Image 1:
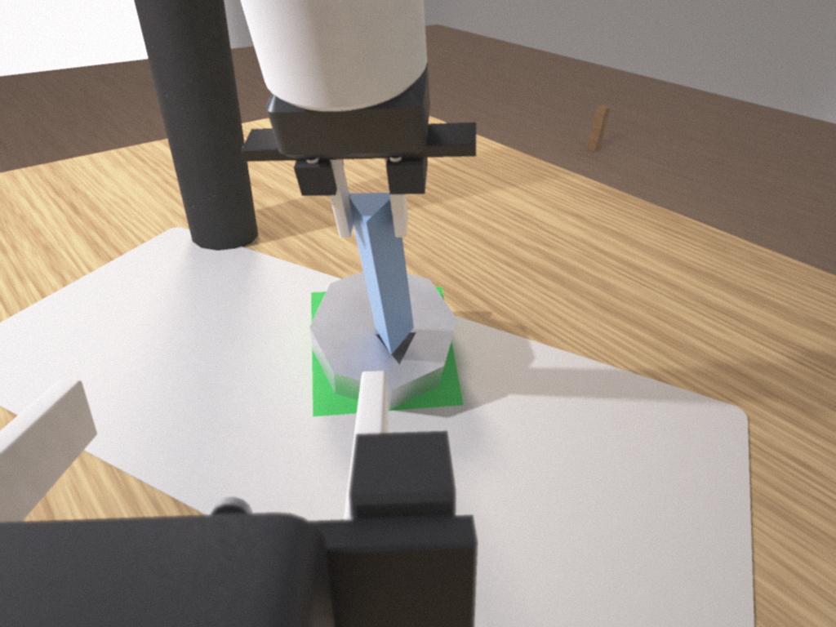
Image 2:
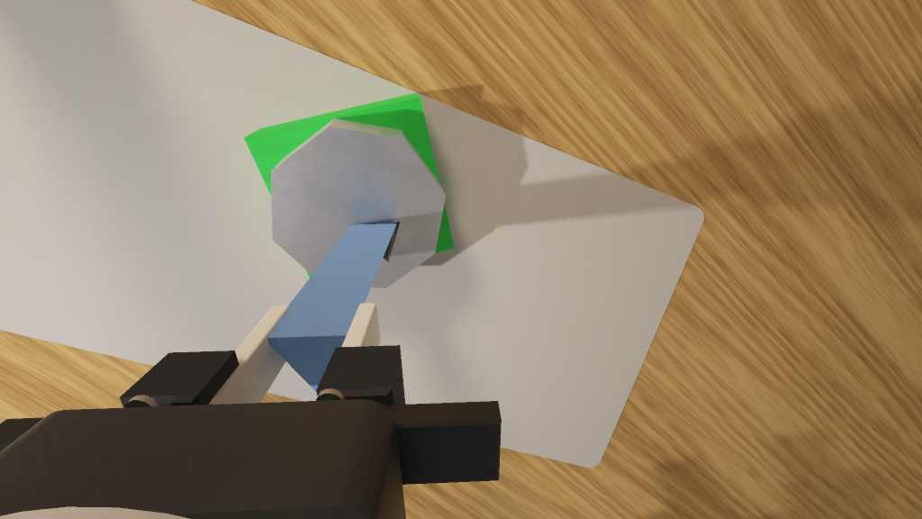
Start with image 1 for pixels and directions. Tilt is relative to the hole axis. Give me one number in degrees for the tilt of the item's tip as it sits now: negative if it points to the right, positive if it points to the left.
-9.7°

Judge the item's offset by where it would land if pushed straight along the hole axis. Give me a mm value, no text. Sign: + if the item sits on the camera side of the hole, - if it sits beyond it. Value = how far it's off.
-3

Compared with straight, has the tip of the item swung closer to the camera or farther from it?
closer

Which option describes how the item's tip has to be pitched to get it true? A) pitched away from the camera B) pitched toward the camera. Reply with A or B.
A

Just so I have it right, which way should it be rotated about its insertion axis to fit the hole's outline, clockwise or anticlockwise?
Anticlockwise

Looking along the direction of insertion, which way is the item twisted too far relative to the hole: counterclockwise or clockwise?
clockwise

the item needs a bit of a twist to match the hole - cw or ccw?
ccw

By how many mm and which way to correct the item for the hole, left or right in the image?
3 mm right
